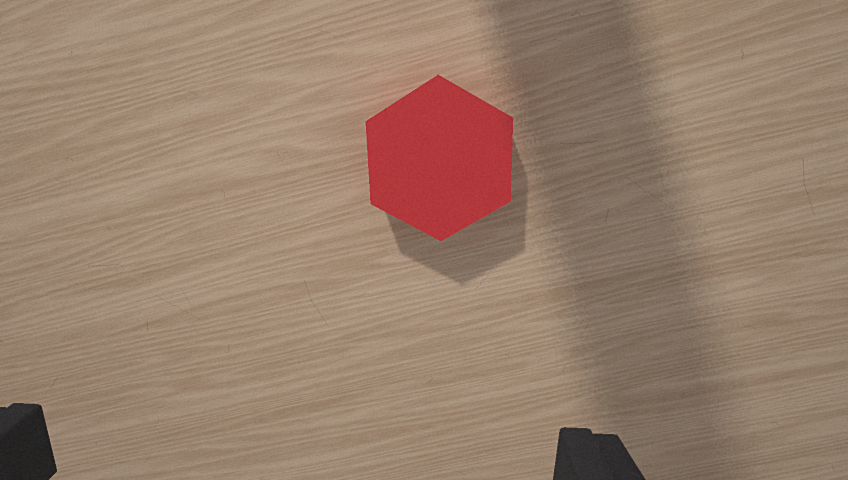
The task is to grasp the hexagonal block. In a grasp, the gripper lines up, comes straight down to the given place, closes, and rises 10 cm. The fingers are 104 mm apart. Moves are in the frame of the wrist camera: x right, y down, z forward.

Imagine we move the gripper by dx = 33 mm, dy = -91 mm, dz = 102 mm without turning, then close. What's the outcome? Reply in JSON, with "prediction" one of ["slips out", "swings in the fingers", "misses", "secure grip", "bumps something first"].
{"prediction": "secure grip"}
